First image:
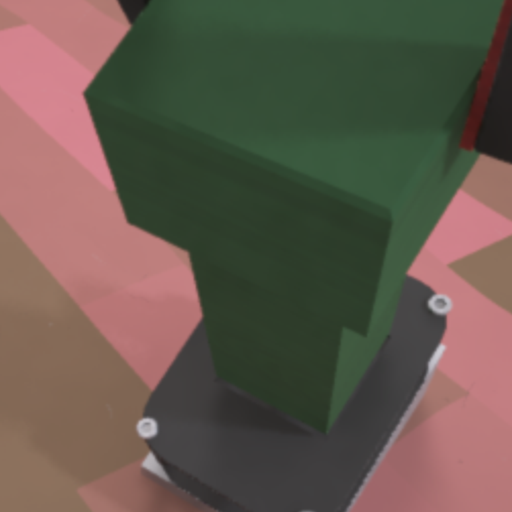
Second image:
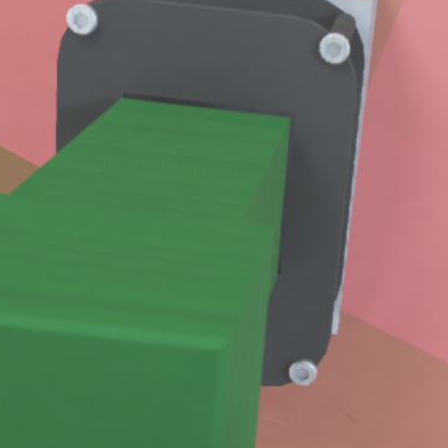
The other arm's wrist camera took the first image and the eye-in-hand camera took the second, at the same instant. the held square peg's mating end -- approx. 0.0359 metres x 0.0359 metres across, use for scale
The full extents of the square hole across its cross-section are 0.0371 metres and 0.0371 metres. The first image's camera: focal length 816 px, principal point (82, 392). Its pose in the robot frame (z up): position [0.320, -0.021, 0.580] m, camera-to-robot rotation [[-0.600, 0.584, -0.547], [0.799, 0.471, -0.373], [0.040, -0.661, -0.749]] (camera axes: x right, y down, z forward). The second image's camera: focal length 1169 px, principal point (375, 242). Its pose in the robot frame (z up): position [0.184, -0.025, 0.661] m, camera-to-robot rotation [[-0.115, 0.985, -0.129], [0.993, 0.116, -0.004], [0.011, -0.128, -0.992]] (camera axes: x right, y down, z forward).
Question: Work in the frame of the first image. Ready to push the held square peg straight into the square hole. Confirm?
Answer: Yes. It's lined up and straight, so guide it straight in.
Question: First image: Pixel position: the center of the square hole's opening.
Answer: (301, 359)
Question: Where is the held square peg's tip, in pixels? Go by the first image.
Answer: (301, 354)
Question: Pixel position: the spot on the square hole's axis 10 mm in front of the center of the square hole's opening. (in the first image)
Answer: (301, 346)
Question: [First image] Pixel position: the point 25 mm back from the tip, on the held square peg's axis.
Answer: (302, 319)
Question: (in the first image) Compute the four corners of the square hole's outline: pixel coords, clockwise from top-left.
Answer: (278, 283), (391, 336), (326, 441), (214, 380)
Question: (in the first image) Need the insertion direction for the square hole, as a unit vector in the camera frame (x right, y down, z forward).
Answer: [0.23, 0.33, 0.91]
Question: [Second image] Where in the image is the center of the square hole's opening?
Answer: (204, 185)
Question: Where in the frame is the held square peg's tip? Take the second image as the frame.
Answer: (201, 189)
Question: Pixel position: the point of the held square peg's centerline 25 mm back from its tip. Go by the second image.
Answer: (178, 224)
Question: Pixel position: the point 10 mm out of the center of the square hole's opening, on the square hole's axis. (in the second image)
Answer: (195, 198)
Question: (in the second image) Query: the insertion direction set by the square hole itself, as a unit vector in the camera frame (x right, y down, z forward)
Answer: [0.04, -0.32, 0.94]
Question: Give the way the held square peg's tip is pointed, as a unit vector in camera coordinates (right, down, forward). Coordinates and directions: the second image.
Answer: [0.04, -0.32, 0.95]
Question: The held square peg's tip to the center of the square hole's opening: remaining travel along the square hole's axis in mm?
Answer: 3.4 mm
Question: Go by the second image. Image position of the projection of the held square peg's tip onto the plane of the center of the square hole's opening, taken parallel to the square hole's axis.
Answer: (203, 184)
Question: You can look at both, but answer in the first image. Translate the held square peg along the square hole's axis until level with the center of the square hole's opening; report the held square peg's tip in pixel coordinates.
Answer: (301, 358)
